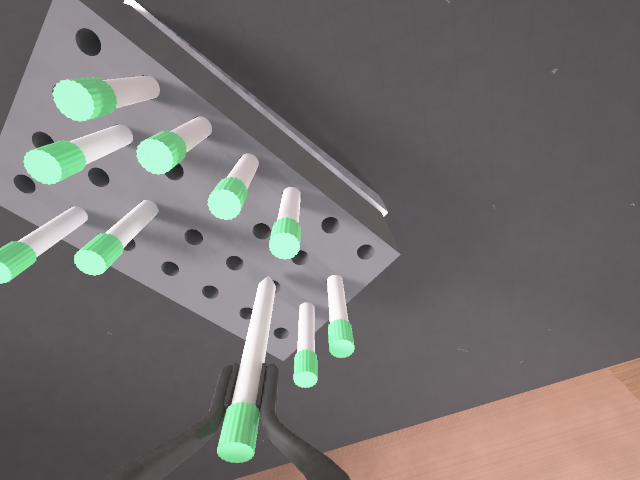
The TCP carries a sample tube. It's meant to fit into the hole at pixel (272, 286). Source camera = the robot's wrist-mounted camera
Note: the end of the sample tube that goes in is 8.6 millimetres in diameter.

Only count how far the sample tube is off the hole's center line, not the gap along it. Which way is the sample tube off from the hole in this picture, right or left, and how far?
Left, 3 mm
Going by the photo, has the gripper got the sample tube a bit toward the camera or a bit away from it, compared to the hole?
A bit toward the camera, 10 mm.
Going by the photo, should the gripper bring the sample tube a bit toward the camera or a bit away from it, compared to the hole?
A bit away from the camera, 10 mm.
